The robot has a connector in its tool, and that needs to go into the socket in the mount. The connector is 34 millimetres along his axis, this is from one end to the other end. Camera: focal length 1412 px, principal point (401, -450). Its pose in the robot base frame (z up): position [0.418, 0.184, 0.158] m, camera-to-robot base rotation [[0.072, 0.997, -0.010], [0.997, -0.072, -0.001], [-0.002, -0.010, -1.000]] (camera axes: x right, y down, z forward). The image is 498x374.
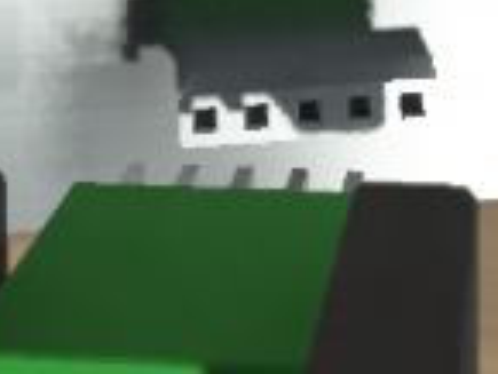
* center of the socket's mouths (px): (308, 113)
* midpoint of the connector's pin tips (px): (246, 175)
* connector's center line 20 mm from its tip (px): (193, 291)
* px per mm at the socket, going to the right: 10.2
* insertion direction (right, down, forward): [0.00, 0.01, 1.00]
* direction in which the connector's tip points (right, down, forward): [0.10, -0.01, 1.00]
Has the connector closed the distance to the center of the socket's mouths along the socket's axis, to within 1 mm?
no
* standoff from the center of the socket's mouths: 8.0 mm
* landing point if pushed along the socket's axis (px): (255, 139)
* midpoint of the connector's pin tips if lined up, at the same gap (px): (302, 146)
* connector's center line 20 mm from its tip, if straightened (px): (217, 285)
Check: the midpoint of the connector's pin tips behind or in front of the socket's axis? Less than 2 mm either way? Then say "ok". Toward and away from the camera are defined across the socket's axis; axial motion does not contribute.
behind
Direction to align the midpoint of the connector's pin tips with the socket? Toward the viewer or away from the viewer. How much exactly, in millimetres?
3.7 mm toward
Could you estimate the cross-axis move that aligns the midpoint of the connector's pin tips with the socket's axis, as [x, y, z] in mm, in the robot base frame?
[-2.3, 5.4, 0.0]
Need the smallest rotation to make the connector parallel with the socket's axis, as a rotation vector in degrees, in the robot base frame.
[-5, -1, 0]
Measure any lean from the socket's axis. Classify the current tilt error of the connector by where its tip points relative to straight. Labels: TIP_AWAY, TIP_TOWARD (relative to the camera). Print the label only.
TIP_TOWARD
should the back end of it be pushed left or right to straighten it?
right
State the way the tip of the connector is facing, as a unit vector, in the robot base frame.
[-0.02, 0.10, -1.00]
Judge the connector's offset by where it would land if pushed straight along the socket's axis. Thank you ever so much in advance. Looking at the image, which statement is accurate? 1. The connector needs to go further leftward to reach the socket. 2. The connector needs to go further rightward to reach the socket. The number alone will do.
2
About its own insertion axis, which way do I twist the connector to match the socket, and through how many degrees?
Counterclockwise, through 3.6 degrees.
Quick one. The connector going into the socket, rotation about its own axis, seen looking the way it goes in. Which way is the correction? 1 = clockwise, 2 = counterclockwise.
2
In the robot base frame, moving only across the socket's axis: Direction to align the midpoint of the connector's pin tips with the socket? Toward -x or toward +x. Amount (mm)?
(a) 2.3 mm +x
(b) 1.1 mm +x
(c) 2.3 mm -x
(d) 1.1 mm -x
c
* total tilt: 5.6°
